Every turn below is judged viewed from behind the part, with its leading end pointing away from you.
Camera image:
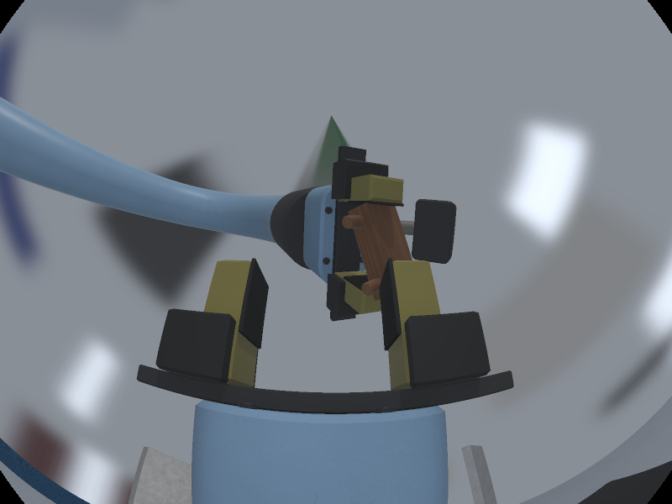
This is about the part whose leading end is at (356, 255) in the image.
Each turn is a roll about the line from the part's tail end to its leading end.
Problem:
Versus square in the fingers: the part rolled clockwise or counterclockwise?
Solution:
Clockwise
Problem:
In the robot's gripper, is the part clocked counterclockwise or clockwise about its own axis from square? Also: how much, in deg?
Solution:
Clockwise, 25°
